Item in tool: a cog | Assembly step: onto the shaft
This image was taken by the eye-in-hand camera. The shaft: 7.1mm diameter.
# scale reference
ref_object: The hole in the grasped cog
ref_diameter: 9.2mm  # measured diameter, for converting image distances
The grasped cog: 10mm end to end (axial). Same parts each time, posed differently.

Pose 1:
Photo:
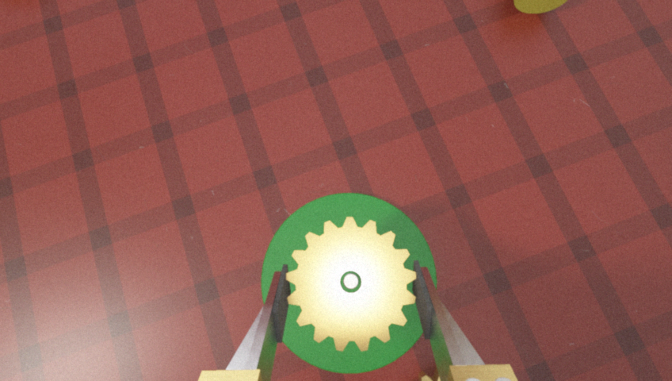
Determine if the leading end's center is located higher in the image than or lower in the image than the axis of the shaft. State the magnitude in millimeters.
0 mm
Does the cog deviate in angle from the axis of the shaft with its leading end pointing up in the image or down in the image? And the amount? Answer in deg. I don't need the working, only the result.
0.0°
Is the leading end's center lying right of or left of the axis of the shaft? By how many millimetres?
0 mm
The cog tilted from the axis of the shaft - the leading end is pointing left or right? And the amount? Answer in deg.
0.0°

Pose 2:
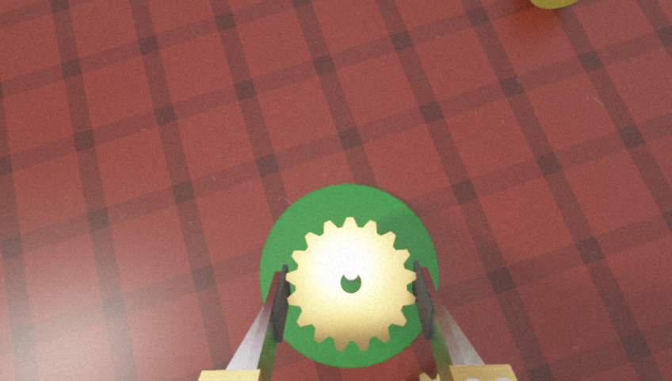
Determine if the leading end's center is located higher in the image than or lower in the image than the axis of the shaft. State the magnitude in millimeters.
lower, 4 mm
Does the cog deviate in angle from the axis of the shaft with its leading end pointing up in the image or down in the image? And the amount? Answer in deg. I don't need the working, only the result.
up, 1.6°
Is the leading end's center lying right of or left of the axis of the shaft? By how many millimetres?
0 mm
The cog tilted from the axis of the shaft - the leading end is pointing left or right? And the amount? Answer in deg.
left, 0.9°
